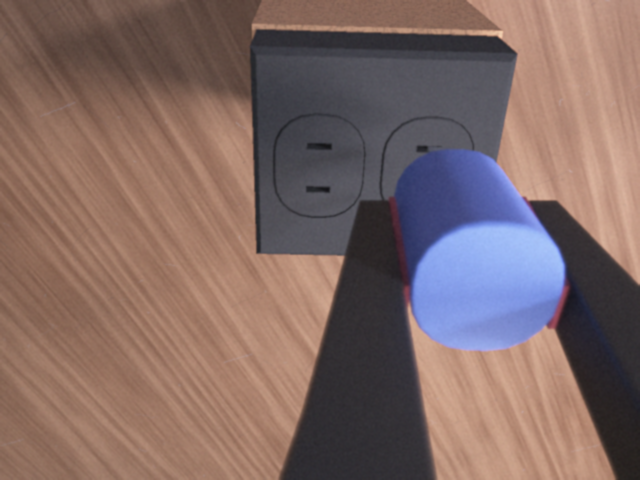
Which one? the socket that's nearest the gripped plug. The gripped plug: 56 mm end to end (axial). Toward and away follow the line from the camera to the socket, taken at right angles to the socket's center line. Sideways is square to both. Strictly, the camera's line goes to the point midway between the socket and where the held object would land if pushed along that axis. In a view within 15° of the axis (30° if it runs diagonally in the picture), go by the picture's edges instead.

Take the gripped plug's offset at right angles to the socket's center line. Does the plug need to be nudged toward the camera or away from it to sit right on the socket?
Away from it
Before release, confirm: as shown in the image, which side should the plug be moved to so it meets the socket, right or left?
Left
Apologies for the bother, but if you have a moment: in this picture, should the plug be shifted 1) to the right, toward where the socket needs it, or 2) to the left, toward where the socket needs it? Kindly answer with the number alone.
2
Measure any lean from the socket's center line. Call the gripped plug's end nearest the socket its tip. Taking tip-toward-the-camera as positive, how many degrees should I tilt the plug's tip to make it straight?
6 degrees
